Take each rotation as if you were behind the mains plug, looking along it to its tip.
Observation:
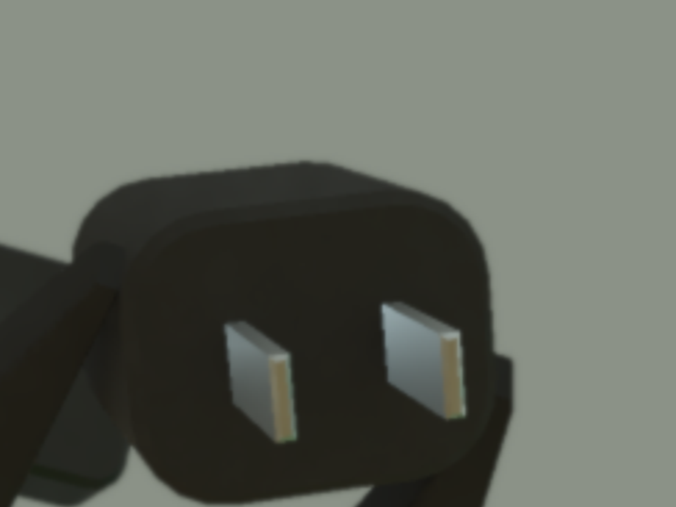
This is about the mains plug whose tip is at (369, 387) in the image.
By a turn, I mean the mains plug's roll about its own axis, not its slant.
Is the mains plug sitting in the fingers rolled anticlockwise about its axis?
no

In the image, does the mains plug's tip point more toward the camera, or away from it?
toward

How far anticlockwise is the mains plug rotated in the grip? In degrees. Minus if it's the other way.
-22
